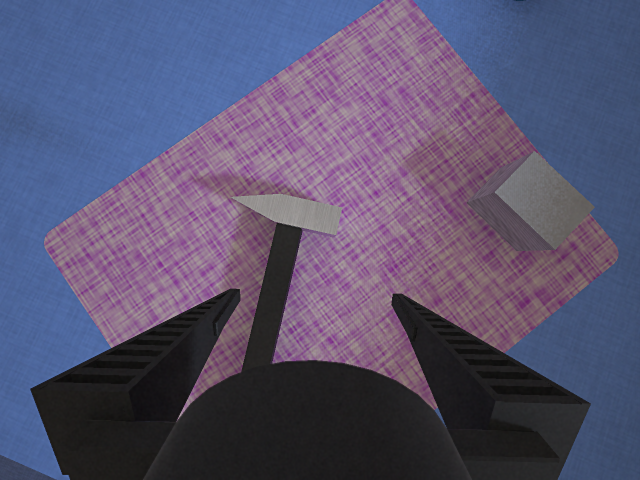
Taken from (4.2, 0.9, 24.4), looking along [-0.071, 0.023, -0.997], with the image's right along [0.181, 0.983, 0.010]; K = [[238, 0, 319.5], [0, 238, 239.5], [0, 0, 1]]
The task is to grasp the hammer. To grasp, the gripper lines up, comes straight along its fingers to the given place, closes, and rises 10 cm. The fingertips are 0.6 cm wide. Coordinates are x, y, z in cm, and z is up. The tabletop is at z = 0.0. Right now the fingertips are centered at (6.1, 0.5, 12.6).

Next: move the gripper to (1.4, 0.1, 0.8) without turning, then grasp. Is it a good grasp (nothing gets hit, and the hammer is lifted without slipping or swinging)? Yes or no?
Yes

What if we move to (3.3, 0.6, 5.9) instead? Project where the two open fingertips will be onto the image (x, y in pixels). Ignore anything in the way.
(264, 244) and (359, 247)

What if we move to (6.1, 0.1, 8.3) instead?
(256, 285) and (366, 288)
